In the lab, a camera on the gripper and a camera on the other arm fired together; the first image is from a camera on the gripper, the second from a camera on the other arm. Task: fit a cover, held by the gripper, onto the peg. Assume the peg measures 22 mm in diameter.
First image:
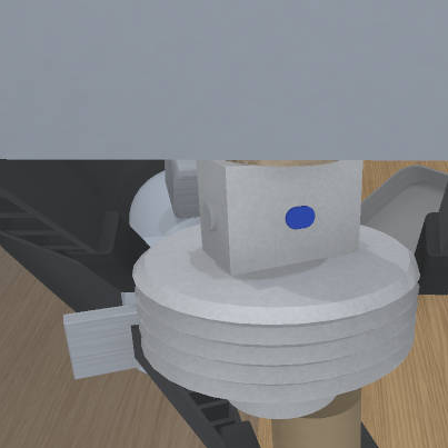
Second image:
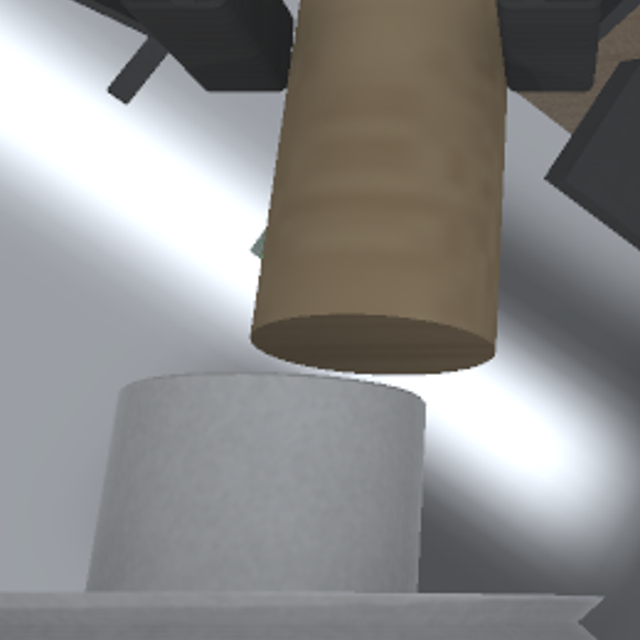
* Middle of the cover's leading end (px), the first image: [282, 383]
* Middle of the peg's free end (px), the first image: [315, 390]
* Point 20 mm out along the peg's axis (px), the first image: [314, 315]
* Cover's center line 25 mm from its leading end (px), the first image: [281, 283]
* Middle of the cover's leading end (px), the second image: [276, 399]
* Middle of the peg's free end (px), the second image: [374, 347]
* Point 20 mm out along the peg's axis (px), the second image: [351, 592]
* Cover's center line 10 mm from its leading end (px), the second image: [263, 520]
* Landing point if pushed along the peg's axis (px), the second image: [283, 346]
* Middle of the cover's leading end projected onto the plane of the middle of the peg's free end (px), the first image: [283, 400]
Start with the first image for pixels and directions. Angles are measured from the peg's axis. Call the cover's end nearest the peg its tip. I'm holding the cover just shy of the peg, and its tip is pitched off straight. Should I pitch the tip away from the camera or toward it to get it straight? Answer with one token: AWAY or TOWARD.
TOWARD
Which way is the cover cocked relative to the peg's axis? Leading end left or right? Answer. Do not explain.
Left
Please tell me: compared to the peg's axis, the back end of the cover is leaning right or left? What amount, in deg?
Right, 1.9 degrees
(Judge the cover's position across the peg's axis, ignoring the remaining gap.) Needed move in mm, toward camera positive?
-3 mm
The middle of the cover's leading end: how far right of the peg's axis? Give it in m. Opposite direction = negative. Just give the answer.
-0.008
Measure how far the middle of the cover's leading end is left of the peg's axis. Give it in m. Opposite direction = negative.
0.008
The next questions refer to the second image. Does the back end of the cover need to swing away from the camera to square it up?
No
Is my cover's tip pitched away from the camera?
No.
